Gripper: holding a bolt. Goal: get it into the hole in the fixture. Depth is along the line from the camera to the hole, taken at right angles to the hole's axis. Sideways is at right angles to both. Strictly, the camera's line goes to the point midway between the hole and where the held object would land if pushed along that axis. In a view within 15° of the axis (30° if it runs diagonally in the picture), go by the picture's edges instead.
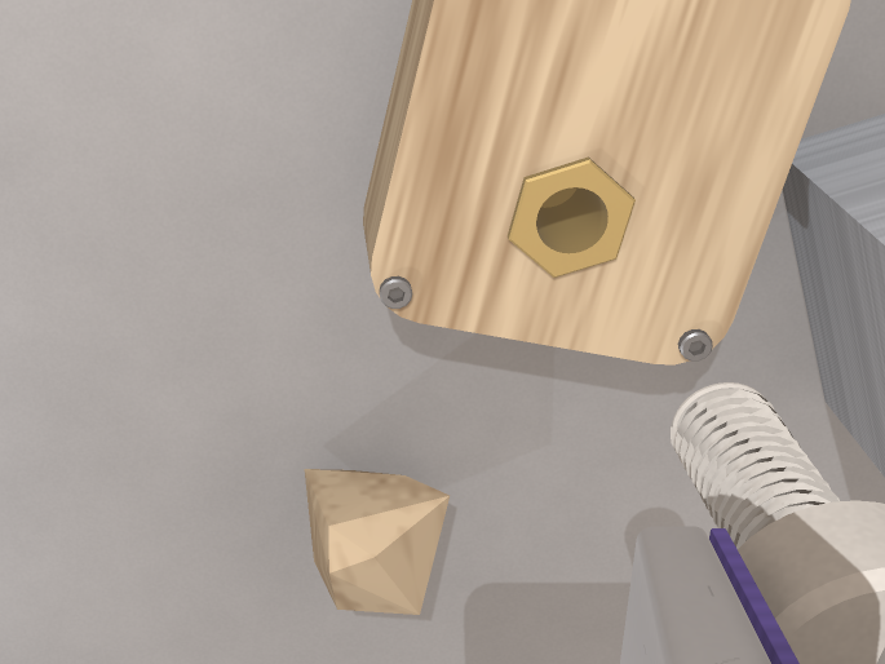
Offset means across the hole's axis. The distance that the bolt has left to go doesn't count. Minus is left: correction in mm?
-3.3 mm
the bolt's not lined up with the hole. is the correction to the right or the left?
to the left
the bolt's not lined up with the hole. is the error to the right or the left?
to the right
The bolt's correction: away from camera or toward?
Away from the camera.
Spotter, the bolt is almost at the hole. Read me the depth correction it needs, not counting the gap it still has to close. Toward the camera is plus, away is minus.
-4.6 mm
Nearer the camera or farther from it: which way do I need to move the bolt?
Farther from it.
